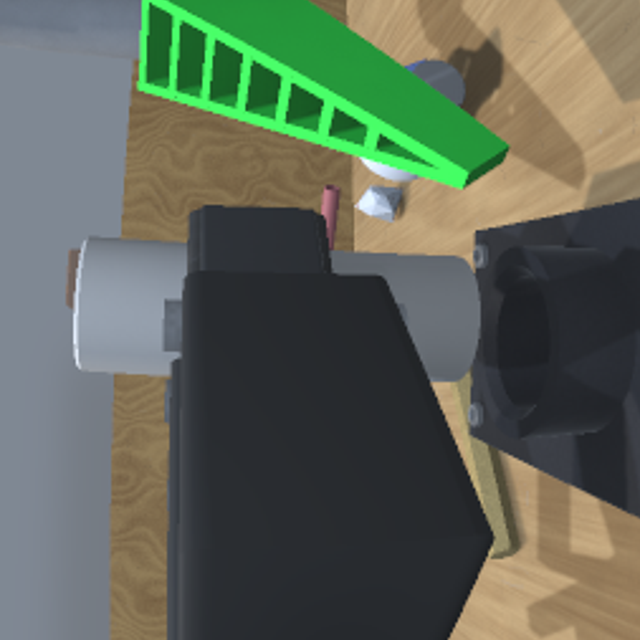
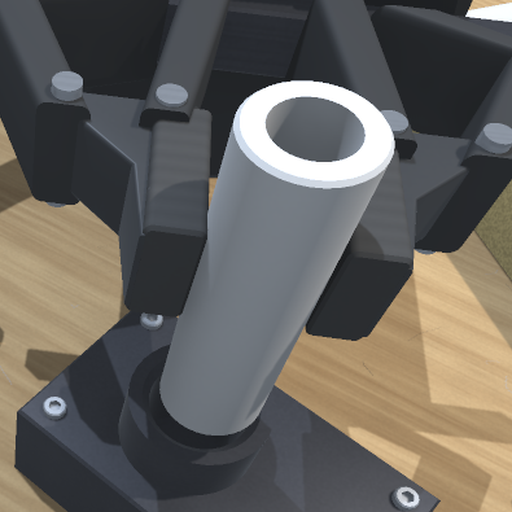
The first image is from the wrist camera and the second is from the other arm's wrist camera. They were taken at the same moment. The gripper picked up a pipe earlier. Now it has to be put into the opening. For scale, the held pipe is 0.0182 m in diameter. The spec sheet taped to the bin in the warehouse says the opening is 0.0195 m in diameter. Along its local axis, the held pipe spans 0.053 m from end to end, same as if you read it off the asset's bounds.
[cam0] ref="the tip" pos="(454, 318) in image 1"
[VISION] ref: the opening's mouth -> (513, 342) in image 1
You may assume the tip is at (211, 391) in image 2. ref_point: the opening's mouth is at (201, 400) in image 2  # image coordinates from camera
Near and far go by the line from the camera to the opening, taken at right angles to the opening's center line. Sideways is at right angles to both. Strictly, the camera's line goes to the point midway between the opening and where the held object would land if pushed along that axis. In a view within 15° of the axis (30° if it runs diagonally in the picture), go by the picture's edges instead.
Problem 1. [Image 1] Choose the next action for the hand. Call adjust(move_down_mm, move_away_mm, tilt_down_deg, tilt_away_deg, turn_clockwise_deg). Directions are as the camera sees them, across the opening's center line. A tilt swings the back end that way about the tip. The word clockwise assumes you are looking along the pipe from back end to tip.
adjust(3.6, -1.8, 1, 2, 0)
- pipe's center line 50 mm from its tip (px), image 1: (100, 304)
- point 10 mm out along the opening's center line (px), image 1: (450, 344)
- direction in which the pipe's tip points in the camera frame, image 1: [0.99, 0.06, 0.10]
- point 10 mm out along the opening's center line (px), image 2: (215, 369)
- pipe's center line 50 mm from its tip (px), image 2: (307, 147)
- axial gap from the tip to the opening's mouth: 8.7 mm
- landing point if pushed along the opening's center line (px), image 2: (199, 417)
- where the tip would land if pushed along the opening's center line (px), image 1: (508, 318)
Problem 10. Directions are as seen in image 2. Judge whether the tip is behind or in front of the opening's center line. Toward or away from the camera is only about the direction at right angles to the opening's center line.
in front
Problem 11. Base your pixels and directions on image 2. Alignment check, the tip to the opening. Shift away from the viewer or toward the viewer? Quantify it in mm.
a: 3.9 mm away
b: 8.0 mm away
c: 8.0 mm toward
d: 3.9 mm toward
a
